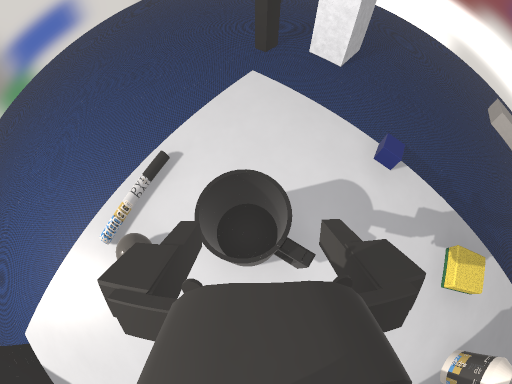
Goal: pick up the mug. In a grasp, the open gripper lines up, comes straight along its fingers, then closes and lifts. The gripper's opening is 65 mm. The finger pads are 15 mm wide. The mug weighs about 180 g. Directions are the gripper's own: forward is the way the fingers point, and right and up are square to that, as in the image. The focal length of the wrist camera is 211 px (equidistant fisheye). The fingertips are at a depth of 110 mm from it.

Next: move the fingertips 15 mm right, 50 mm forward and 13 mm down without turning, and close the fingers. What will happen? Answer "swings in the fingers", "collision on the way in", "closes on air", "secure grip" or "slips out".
secure grip

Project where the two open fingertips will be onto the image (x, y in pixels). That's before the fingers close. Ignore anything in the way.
[237, 222] and [318, 221]

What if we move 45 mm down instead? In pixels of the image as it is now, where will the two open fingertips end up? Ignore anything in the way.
[209, 296] and [311, 294]

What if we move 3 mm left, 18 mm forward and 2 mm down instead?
[204, 224] and [307, 222]

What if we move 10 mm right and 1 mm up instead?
[218, 233] and [336, 230]

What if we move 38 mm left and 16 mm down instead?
[146, 254] and [251, 260]

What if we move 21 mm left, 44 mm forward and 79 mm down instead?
[200, 291] and [272, 292]

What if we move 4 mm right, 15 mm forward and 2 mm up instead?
[213, 219] and [320, 218]

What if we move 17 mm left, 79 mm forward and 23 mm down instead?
[205, 221] and [275, 221]
